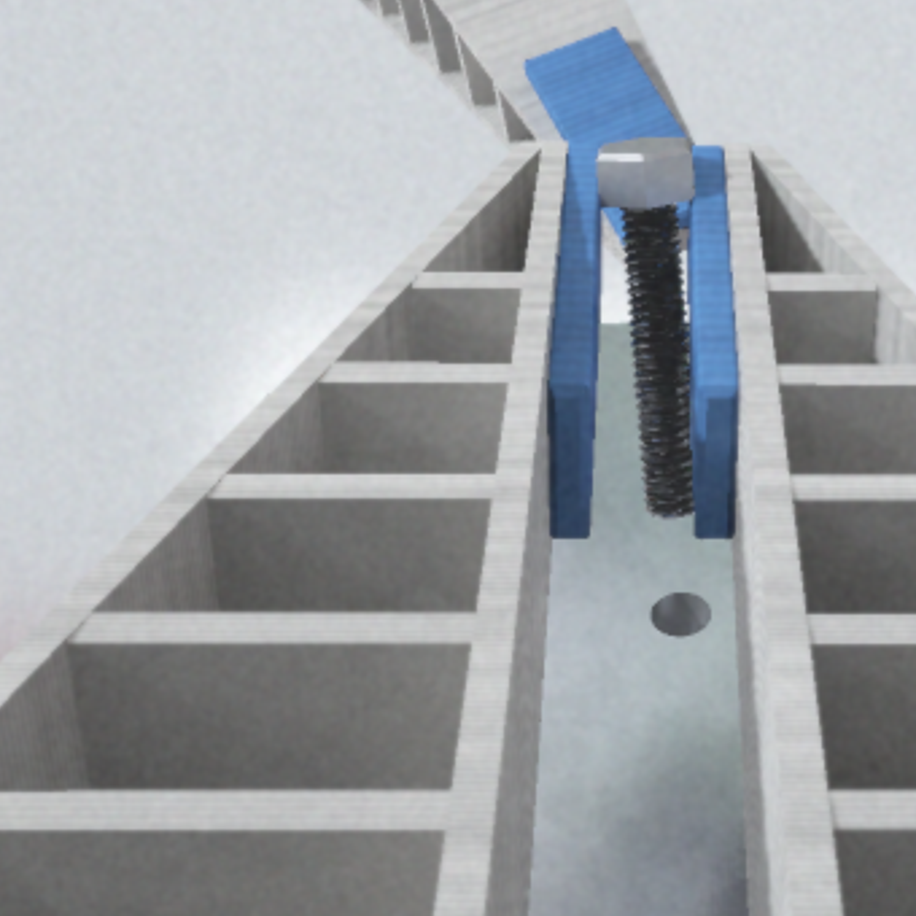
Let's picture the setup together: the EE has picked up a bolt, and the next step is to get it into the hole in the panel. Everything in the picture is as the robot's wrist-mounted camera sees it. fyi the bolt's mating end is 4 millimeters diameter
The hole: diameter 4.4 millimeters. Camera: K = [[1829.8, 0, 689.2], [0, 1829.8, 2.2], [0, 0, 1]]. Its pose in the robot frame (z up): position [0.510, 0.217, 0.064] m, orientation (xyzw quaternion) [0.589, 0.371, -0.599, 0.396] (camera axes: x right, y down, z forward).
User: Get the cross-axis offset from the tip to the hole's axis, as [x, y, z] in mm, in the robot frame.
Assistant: [-2.1, -1.8, 0.0]

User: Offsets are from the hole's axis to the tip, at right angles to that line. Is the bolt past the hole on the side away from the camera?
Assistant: No

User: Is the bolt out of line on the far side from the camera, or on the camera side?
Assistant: On the camera side, 2.8 mm.

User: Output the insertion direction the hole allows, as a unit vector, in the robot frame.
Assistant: [0.65, -0.76, 0.00]

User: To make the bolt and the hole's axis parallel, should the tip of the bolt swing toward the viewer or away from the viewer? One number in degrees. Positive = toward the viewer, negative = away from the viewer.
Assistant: -19

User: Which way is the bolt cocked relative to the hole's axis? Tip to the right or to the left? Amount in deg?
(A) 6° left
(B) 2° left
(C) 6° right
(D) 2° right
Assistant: D

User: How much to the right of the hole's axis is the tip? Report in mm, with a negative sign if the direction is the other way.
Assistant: -0.2
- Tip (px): (673, 509)
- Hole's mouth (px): (680, 614)
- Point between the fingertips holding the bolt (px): (645, 210)
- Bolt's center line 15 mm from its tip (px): (655, 291)
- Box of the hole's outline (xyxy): [650, 592, 711, 636]
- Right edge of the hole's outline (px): (711, 612)
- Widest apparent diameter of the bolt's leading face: 57 px
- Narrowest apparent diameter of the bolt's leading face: 21 px
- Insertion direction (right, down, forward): [0.03, 0.91, 0.42]
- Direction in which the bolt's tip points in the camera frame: [0.08, 0.99, 0.10]

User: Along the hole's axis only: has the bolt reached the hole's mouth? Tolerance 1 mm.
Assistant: No
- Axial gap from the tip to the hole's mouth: 12.0 mm
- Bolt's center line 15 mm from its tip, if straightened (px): (664, 323)
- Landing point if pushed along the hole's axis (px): (679, 643)
